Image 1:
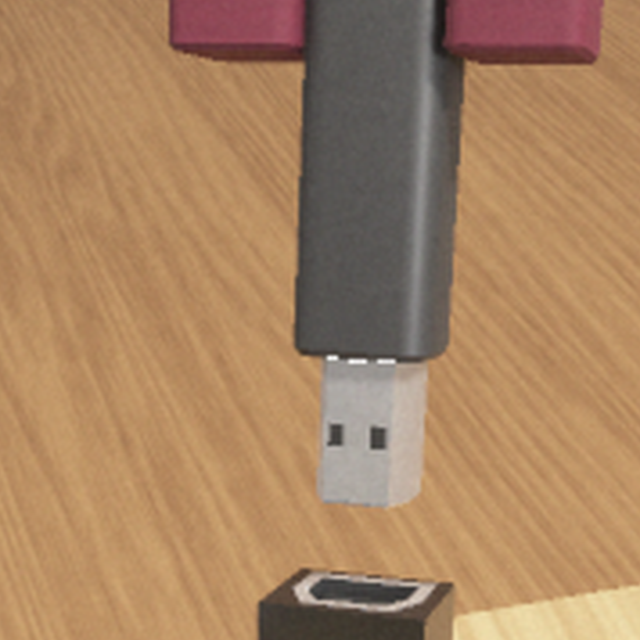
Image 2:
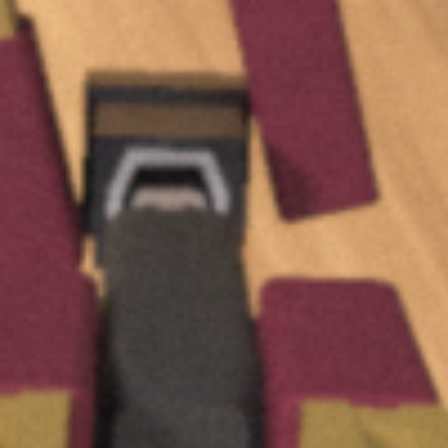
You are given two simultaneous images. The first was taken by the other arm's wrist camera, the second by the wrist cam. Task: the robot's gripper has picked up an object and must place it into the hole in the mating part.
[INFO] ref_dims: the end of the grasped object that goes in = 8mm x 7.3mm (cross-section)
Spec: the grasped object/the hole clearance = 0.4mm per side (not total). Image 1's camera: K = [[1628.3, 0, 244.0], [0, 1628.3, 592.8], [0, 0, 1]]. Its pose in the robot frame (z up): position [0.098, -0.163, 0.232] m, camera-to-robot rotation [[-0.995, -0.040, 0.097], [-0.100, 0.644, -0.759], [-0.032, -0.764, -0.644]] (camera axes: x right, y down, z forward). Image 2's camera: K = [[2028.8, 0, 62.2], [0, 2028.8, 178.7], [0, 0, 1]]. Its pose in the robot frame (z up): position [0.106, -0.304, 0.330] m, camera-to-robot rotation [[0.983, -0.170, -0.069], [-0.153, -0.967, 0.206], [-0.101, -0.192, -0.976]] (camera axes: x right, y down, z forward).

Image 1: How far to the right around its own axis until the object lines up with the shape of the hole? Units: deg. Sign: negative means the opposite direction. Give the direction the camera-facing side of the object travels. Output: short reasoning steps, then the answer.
Across its tip, its midline runs from (318, 494) to (411, 502)
Matched to the hole, that would run from (318, 494) to (411, 502)
So it's rolled about 0°
Final answer: 0
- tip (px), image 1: (364, 498)
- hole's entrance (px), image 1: (360, 592)
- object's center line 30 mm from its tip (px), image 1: (382, 125)
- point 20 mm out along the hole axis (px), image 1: (371, 355)
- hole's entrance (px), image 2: (167, 204)
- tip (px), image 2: (168, 229)
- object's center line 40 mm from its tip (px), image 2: (176, 387)
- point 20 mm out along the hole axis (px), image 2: (170, 268)
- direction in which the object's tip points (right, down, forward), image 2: [0.04, -0.26, 0.97]
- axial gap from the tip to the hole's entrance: 8.1 mm
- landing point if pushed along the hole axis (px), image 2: (167, 204)
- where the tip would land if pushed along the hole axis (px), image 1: (360, 592)
